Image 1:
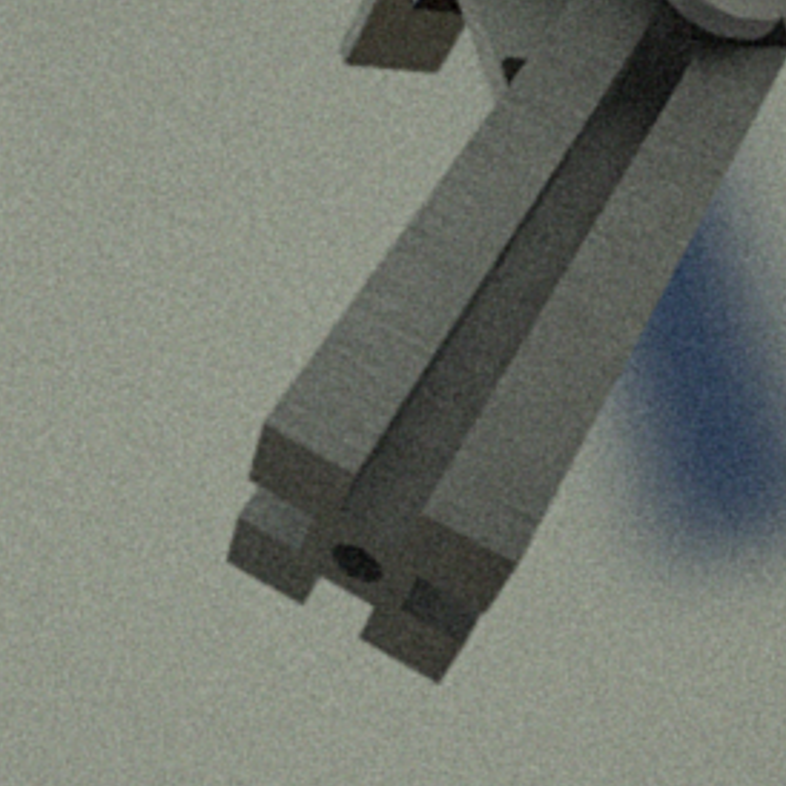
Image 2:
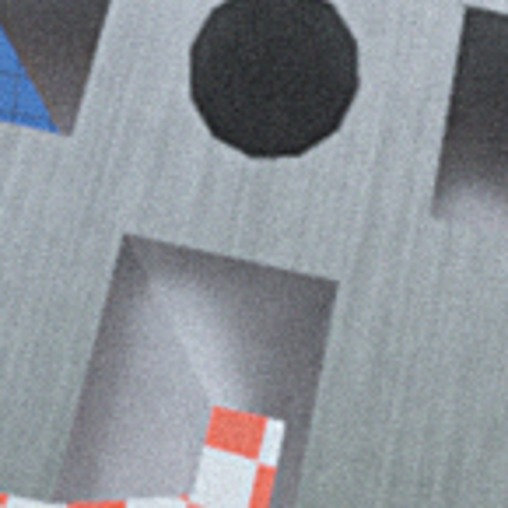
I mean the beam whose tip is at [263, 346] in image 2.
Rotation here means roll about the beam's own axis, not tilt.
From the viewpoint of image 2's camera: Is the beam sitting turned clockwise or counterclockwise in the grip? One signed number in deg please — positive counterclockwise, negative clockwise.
-10
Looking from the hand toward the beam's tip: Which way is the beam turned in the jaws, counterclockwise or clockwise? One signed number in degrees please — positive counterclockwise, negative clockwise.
-10
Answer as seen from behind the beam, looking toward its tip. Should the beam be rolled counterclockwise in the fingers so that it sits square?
yes
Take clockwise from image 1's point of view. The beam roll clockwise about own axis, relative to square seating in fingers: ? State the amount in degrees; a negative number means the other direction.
-10
